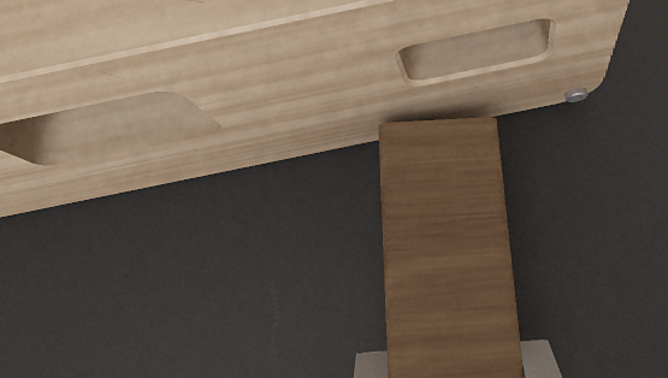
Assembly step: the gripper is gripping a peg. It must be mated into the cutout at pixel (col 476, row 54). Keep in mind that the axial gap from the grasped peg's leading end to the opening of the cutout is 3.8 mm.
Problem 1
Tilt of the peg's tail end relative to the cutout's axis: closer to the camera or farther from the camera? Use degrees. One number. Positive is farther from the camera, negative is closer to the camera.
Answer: -1
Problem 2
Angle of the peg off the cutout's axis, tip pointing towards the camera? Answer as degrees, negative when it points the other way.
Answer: -1
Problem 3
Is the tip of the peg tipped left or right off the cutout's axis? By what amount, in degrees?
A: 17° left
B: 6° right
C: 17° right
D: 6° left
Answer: B
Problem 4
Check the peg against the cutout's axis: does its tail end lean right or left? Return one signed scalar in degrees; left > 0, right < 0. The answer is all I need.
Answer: 6
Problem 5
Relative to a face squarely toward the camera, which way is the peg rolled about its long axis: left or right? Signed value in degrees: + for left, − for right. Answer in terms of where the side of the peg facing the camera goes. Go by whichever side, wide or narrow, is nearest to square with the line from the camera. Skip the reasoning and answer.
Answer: -3
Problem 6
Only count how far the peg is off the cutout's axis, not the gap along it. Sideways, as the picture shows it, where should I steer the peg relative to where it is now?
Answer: Further right
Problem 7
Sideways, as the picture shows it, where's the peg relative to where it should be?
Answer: Too far left
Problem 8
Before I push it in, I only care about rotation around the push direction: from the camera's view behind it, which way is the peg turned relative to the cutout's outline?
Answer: Clockwise
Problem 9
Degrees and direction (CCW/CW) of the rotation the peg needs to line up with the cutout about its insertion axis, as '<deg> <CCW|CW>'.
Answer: 8 CCW
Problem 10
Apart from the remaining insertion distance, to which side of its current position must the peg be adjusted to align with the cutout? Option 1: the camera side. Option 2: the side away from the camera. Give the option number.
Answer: 1
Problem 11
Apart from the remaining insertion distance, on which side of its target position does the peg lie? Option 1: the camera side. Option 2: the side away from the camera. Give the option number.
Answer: 2
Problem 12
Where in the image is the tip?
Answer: [436, 132]
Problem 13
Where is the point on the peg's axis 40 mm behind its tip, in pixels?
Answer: [453, 360]
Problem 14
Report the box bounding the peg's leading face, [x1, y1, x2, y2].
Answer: [377, 116, 497, 146]
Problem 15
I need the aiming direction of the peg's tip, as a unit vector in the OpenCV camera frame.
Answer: [-0.07, -0.92, 0.38]
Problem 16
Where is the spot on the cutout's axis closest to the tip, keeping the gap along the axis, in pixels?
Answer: [481, 76]
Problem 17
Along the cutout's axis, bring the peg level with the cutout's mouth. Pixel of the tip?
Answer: [433, 113]
